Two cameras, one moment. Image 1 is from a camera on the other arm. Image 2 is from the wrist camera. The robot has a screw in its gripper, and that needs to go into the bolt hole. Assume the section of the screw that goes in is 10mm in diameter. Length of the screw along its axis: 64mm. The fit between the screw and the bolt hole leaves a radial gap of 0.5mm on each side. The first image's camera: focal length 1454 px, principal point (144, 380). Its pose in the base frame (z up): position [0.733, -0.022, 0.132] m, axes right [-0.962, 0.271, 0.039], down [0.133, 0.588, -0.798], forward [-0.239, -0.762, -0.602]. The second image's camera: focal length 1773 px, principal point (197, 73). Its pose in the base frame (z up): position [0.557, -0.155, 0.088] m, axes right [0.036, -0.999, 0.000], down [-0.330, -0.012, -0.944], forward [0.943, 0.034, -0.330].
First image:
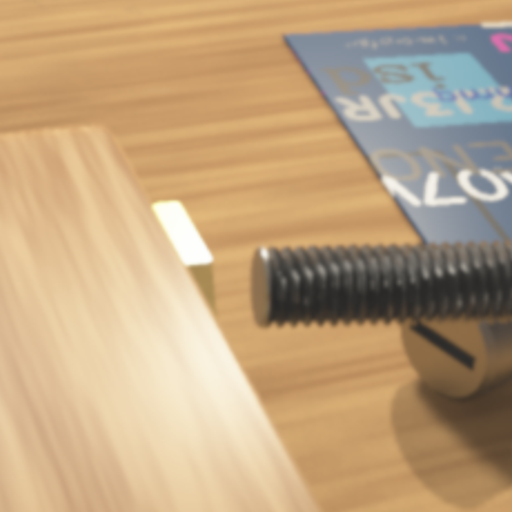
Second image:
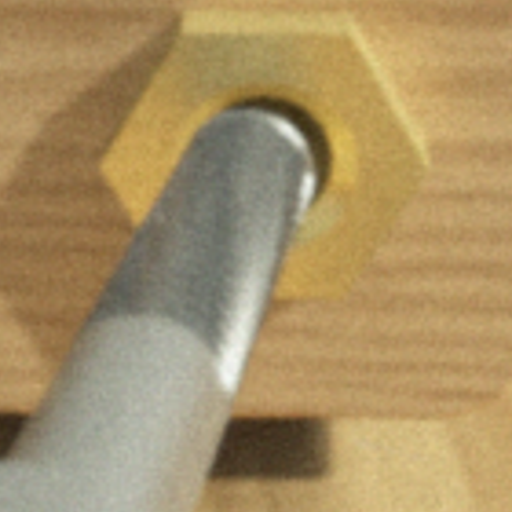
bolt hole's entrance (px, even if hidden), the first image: (188, 312)
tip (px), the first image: (257, 287)
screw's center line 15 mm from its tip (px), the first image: (382, 284)
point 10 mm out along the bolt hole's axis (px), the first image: (268, 302)
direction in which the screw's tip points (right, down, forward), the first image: [-0.99, 0.03, -0.11]
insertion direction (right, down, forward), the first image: [-0.96, 0.13, -0.24]
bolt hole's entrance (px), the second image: (264, 169)
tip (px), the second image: (248, 169)
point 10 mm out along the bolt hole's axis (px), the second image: (264, 221)
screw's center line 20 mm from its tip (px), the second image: (192, 288)
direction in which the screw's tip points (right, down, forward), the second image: [0.20, -0.33, 0.92]
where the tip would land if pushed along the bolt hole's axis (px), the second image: (249, 131)
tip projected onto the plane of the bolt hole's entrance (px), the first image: (193, 295)
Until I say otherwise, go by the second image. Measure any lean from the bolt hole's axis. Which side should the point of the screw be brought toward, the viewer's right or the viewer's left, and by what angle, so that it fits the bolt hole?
The viewer's left, 10°
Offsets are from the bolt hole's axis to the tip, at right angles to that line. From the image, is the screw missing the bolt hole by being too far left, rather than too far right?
Yes
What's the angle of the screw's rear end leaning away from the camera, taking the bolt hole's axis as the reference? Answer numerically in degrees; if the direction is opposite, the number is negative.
0
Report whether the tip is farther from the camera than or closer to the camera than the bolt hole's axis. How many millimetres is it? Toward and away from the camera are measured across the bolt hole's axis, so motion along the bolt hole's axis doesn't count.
3.2 mm closer
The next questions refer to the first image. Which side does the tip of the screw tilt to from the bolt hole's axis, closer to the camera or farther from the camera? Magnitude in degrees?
8° farther
